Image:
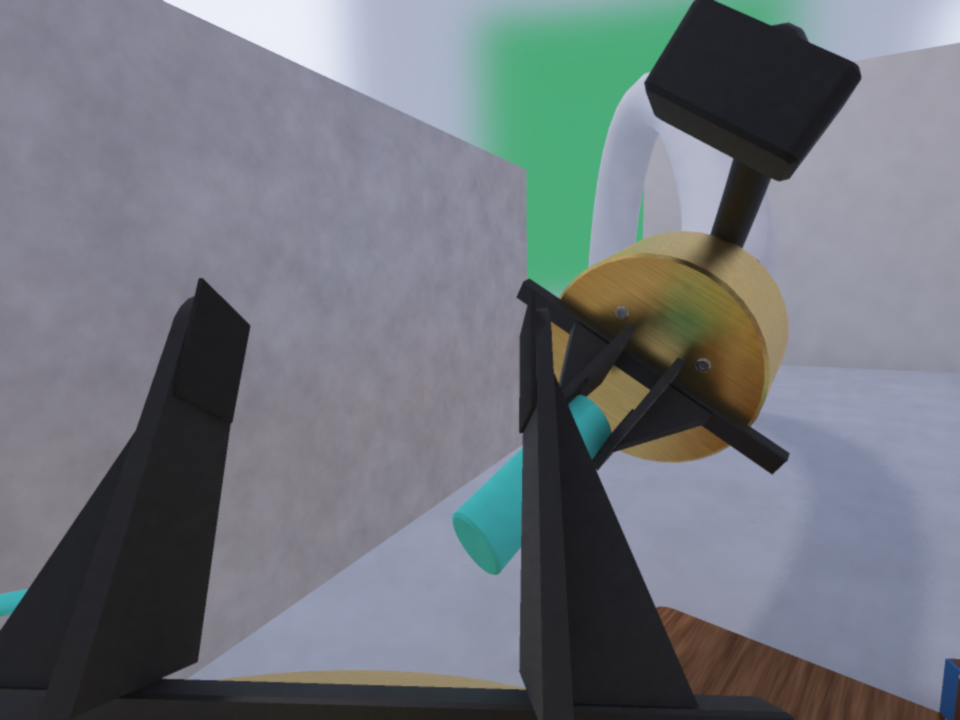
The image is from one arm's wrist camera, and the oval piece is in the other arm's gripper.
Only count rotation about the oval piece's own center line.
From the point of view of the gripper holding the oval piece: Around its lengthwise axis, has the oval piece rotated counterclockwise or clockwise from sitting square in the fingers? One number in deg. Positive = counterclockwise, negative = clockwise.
24
